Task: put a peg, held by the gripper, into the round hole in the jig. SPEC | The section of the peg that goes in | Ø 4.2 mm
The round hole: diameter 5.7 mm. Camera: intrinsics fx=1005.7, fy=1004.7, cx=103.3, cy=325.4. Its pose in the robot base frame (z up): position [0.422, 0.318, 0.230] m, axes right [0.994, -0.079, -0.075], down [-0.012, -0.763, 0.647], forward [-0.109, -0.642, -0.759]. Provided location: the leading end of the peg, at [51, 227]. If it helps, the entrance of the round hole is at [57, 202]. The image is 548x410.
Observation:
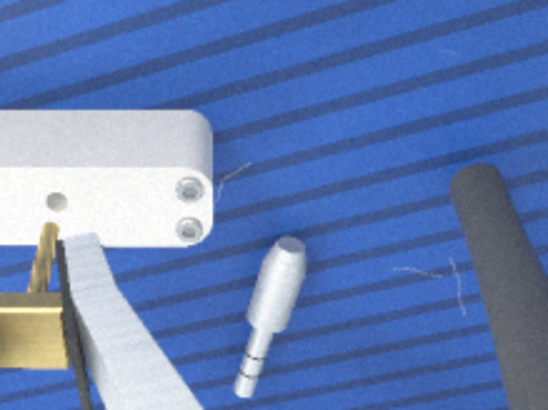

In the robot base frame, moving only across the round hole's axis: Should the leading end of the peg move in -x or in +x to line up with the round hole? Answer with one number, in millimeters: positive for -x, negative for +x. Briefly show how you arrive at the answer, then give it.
Move right ≈ 0.2 mm, along [0.96, -0.27, 0.00]
Move away from the camera ≈ 0.7 mm, along [-0.27, -0.96, 0.00]
x: 0.2 × 0.96 + 0.7 × -0.27 = 0.0 mm
Answer: 0.0
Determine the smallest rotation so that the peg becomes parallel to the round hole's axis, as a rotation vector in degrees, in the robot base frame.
[-1, 1, 0]
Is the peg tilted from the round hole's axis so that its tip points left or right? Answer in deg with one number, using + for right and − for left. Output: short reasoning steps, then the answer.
Tip at [51, 227]
30 mm back along its center line: [32, 311]
If it were straight, that would be at [34, 309]
The difference has a component of 1.3 px left
At about 4.8 px/mm, that's 1.3 / 4.8 = 0.3 mm
Its tail end leans asin(0.3 / 30) = 1° that way, so its tip points right
Answer: 1
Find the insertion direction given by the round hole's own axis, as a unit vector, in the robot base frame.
[0.00, 0.00, -1.00]
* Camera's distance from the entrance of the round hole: 24.4 cm
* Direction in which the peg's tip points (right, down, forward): [0.09, -0.66, 0.75]
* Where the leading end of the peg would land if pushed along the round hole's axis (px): [56, 200]
